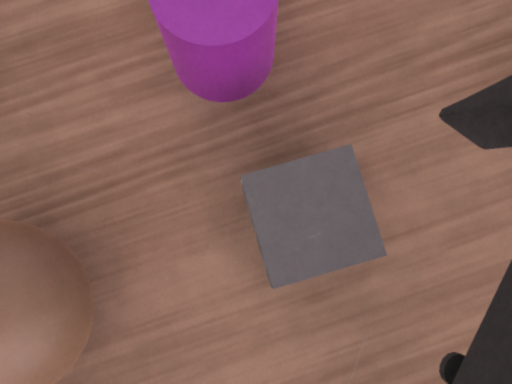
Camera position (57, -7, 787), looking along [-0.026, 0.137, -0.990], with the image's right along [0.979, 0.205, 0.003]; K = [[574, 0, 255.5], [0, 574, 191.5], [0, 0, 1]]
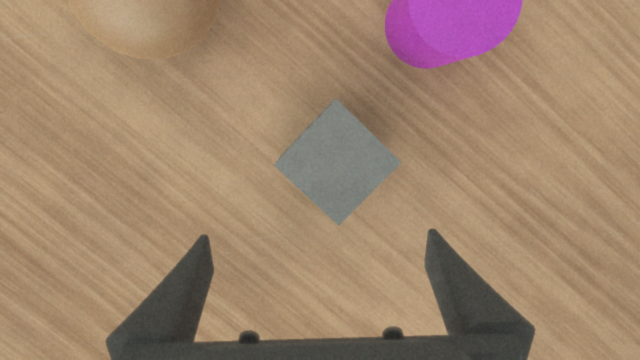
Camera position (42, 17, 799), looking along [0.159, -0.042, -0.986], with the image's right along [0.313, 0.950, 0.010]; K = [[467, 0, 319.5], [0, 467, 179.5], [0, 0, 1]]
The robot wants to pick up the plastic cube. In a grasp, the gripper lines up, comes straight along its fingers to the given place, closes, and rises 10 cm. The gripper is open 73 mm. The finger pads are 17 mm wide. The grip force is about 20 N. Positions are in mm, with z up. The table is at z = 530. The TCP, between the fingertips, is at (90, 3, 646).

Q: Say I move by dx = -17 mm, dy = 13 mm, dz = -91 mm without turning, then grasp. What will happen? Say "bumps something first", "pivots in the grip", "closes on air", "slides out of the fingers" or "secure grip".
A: secure grip

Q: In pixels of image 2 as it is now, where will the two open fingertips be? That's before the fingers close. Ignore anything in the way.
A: (260, 160) and (399, 157)

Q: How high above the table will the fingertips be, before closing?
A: 25 mm

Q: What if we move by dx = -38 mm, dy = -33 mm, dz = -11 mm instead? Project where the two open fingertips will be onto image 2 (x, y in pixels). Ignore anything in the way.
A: (91, 173) and (298, 167)

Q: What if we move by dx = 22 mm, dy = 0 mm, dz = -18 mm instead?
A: (241, 289) and (430, 284)
